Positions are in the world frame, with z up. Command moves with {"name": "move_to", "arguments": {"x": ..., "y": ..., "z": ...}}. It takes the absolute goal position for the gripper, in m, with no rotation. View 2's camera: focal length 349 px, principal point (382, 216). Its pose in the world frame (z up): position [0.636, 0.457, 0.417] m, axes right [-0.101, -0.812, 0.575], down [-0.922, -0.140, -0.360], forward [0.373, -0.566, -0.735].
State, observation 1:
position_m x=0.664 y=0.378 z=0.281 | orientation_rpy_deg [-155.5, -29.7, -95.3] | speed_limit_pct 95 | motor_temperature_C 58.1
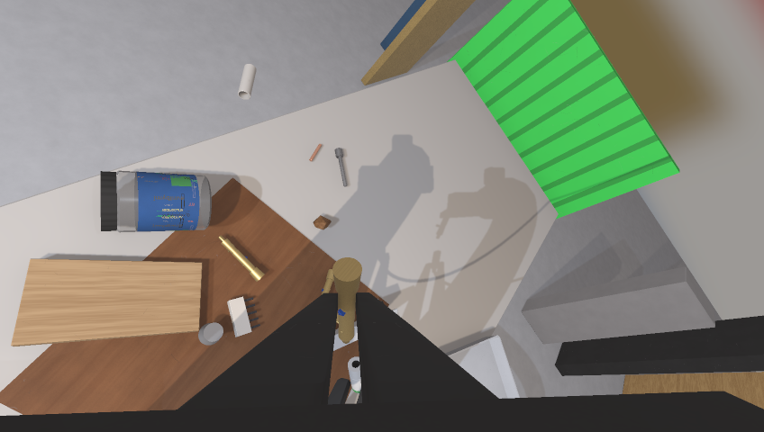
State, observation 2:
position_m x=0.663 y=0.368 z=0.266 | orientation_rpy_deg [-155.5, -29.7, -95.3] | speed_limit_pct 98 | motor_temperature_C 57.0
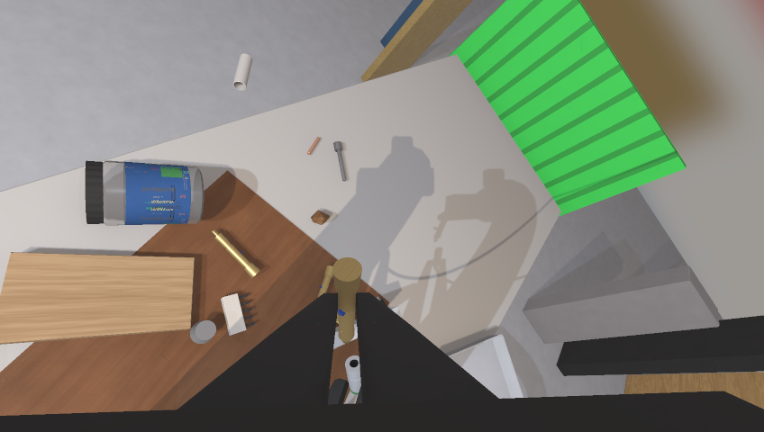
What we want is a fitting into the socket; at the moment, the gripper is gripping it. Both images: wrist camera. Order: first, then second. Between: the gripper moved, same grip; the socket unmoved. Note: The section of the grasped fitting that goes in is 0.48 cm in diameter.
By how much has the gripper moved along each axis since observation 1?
x=-0.001 y=-0.010 z=-0.015
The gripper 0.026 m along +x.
{"name": "move_to", "arguments": {"x": 0.689, "y": 0.368, "z": 0.266}}
